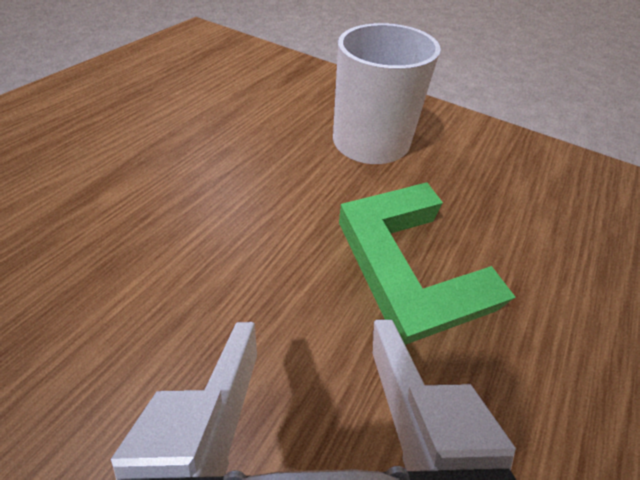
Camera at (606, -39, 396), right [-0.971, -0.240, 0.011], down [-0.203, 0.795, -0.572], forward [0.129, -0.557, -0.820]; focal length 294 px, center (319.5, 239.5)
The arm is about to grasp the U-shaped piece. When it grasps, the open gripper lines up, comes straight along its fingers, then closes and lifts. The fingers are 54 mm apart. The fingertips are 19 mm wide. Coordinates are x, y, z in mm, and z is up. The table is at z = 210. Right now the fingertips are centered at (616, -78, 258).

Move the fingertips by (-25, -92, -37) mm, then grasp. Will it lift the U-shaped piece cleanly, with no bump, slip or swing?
Yes.
